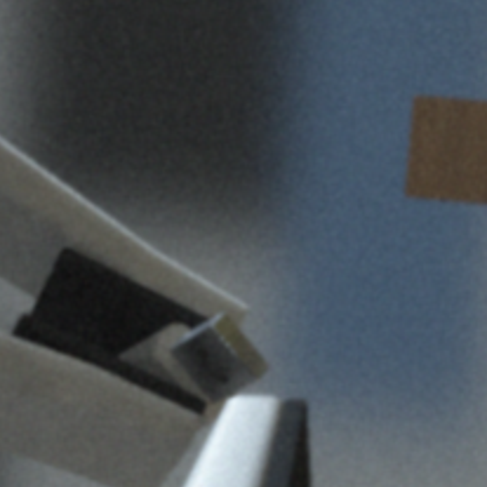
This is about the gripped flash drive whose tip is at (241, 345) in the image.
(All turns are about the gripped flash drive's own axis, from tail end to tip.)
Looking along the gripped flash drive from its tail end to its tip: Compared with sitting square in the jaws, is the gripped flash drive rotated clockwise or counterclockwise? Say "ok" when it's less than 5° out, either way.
counterclockwise
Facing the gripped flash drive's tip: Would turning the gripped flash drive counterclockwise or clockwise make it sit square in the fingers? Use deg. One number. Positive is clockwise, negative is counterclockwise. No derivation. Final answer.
-16
